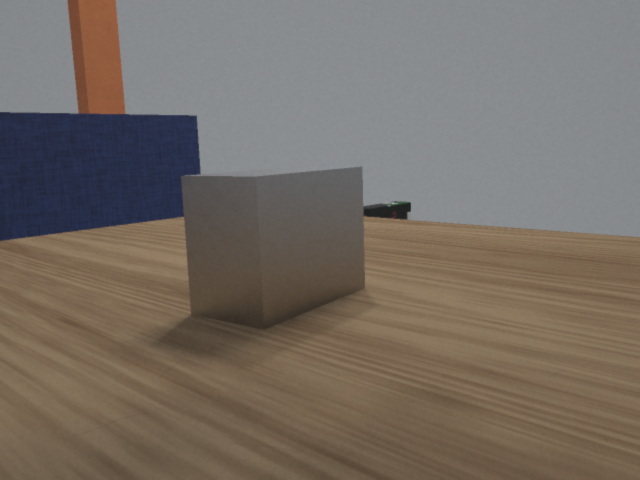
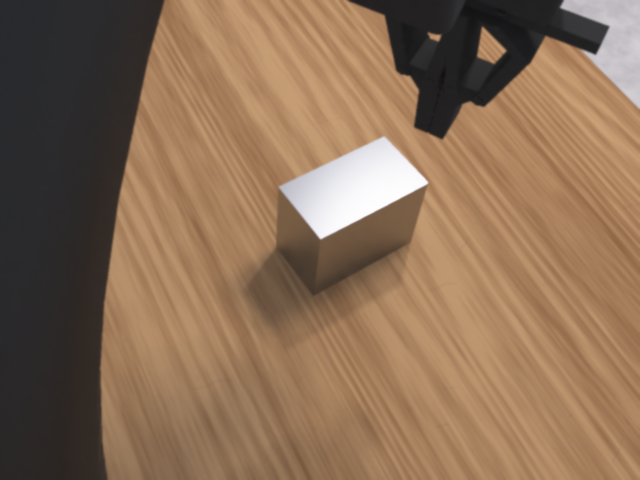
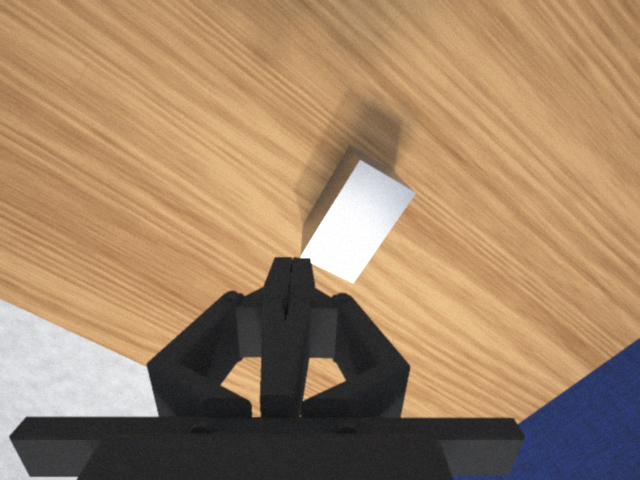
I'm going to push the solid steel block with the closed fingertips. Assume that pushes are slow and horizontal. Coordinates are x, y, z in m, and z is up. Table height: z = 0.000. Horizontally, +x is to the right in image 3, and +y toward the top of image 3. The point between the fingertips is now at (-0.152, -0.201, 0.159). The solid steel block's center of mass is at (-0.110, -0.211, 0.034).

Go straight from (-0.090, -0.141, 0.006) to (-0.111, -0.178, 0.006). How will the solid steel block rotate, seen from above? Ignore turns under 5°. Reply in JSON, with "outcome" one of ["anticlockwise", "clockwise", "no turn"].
{"outcome": "anticlockwise"}
